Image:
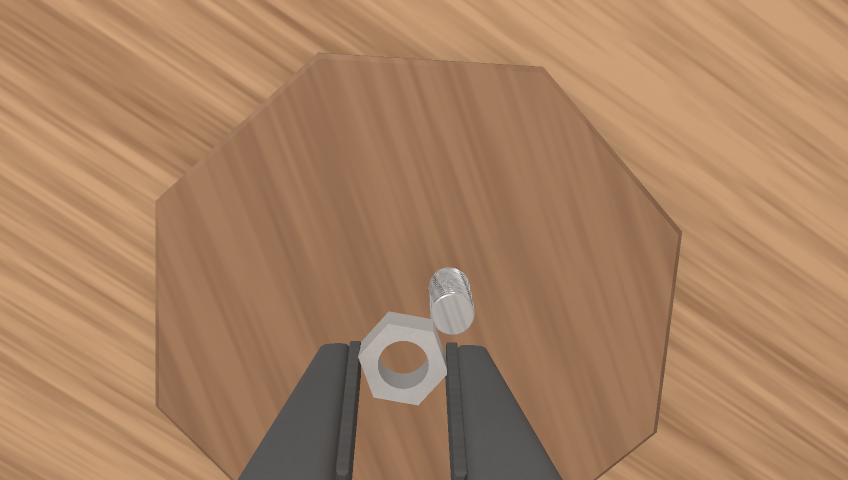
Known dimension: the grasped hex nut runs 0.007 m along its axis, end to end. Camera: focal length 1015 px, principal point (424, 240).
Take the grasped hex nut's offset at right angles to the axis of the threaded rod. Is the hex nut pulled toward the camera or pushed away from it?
pushed
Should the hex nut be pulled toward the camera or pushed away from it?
pulled
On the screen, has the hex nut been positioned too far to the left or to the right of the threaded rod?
It has been positioned too far to the left.
